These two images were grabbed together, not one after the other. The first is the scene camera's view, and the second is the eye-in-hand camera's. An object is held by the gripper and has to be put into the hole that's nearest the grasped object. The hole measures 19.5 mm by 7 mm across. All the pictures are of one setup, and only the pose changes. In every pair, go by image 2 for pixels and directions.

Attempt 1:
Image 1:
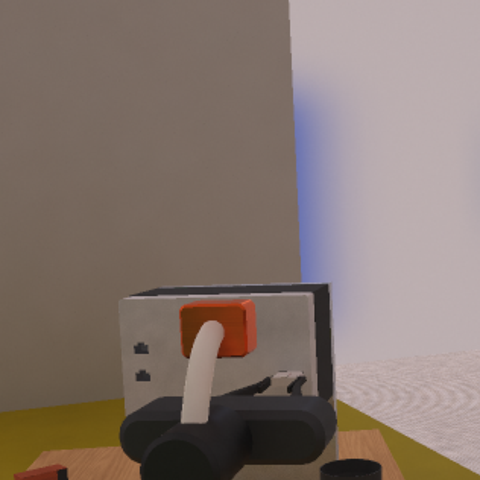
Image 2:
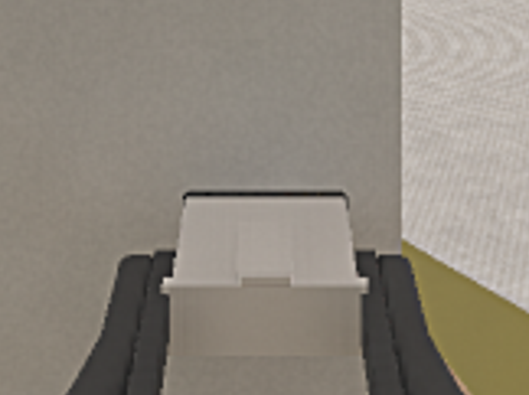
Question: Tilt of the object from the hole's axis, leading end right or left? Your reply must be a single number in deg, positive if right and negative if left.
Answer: 0
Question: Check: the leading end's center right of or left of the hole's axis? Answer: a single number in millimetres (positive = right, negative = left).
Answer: 0.0
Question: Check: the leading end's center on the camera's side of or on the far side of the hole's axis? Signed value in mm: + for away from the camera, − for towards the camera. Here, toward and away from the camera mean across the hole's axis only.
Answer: 0.0
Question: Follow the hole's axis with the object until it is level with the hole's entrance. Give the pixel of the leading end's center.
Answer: (265, 220)

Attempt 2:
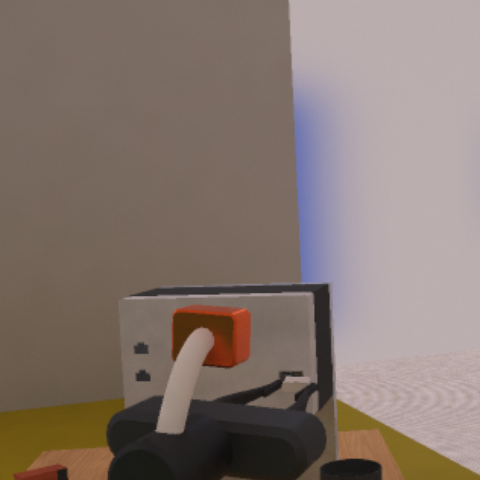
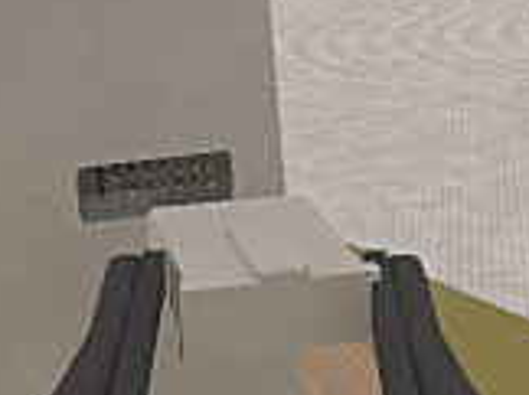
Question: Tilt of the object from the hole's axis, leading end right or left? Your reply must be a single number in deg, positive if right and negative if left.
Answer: -8
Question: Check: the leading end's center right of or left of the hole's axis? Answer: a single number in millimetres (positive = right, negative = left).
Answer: 7.9
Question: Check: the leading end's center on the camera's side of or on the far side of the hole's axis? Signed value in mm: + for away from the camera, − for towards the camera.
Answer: 2.4
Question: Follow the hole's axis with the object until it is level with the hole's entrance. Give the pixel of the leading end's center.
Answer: (221, 194)

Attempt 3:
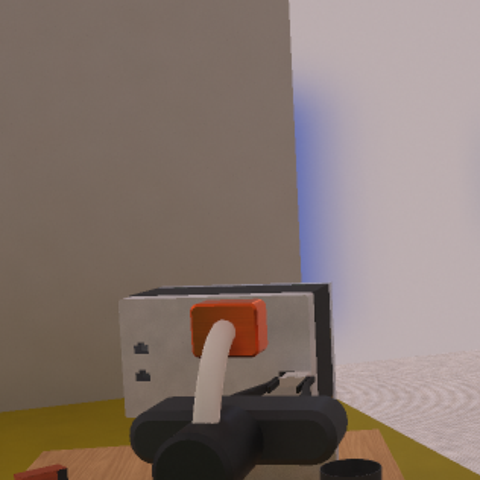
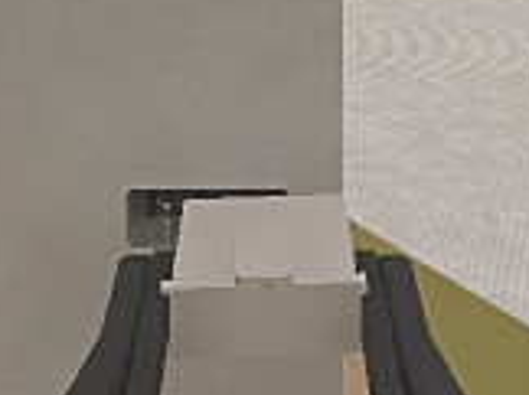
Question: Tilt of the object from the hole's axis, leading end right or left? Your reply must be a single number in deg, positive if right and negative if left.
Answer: 0
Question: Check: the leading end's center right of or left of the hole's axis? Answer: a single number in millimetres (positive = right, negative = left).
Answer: 6.8
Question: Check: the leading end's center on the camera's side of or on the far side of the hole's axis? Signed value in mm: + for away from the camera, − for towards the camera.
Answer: -0.7
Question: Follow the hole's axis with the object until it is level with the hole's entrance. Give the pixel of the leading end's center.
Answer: (265, 215)
